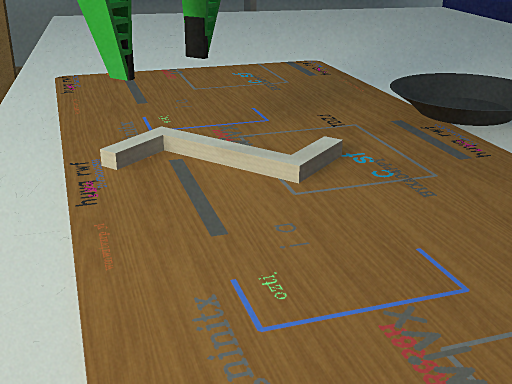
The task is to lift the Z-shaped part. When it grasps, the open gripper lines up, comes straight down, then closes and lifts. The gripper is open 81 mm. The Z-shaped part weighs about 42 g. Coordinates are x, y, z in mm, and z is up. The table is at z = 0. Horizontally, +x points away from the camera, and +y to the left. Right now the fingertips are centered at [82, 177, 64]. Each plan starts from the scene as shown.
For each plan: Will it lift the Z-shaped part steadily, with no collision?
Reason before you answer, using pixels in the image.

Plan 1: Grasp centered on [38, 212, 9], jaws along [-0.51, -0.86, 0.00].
Open fingertips: [67, 147] and [152, 167]
Their height above the table: 9 mm
Way in: clear.
The fingers overlap it by 4 mm from their tips.
Width at the pads: 15 mm
Once gripped, the pads press on it head-on.
Weight: about 42 g
Center of mass: [224, 152], 82 mm horizontally from the middle of where it's gripped
The pads can hold that.
Answer: Yes

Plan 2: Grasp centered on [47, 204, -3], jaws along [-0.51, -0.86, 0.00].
Open fingertips: [83, 157] and [167, 178]
Their height above the table: -3 mm
Way in: a finger hits the table at [180, 171].
Answer: No

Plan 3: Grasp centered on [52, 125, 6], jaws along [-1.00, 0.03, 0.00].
Open fingertips: [227, 174] and [235, 136]
Their height above the table: 6 mm
Way in: clear.
The fingers overlap it by 7 mm from their tips.
Width at the pads: 27 mm
Once gripped, the pads press on it head-on.
Weight: about 42 g
Center of mass: [224, 152], 6 mm horizontally from the middle of where it's gripped
The pads can hold that.
Answer: Yes

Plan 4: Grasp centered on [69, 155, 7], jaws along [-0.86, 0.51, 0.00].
Open fingertips: [159, 160] and [222, 130]
Their height above the table: 7 mm
Way in: clear.
The fingers overlap it by 5 mm from their tips.
Width at the pads: 15 mm
Once gripped, the pads press on it head-on.
Weight: about 42 g
Center of mass: [224, 152], 29 mm horizontally from the middle of where it's gripped
The pads can hold that.
Answer: Yes

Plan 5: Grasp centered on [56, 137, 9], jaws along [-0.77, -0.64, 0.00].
Open fingertips: [184, 134] and [248, 162]
Their height above the table: 9 mm
Way in: a finger hits the Z-shaped part at [263, 157].
Answer: No

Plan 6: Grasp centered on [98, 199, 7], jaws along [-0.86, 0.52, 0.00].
Open fingertips: [105, 146] and [172, 120]
Their height above the table: 7 mm
Way in: clear.
Between the pads: nothing. They close 5 mm to the side of it.
Answer: No

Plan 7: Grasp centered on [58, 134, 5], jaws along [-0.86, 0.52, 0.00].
Open fingertips: [187, 168] and [248, 137]
Their height above the table: 5 mm
Way in: clear.
The fingers overlap it by 7 mm from their tips.
Width at the pads: 15 mm
Once gripped, the pads press on it head-on.
Weight: about 42 g
Center of mass: [224, 152], 5 mm horizontally from the middle of where it's gripped
The pads can hold that.
Answer: Yes

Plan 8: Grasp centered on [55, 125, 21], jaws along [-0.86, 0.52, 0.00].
Open fingertips: [198, 148] and [259, 119]
Their height above the table: 21 mm
Way in: clear.
Between the pads: nothing. They close 9 mm short of it.
Answer: No
